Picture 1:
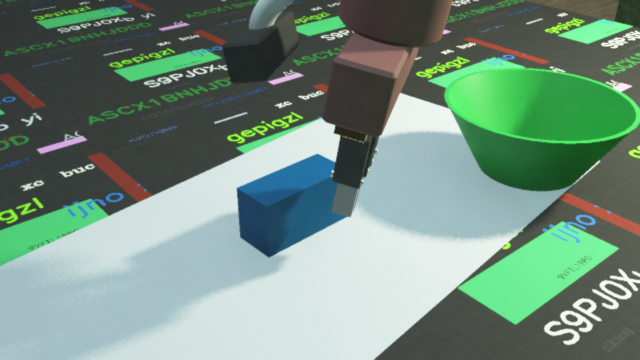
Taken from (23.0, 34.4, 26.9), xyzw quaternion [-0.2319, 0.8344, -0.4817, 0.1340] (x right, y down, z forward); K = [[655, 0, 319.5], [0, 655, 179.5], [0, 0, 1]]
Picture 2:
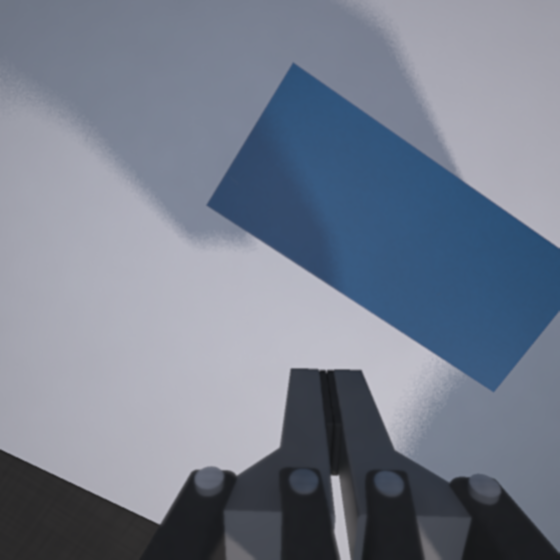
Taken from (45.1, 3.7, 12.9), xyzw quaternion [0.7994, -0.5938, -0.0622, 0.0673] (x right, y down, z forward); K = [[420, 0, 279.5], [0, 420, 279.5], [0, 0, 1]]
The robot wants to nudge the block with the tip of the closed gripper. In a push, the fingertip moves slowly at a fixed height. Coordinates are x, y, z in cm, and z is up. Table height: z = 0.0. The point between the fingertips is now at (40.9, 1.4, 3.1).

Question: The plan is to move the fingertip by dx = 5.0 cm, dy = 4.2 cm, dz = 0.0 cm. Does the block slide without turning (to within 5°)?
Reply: No.

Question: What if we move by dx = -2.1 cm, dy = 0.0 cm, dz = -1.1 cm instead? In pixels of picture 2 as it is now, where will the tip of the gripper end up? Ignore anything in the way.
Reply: (298, 442)

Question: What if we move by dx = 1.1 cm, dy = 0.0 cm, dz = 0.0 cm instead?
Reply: (338, 353)

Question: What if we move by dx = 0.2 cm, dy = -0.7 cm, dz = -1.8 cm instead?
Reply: (343, 365)

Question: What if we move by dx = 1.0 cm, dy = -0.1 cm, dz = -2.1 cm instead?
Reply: (332, 332)
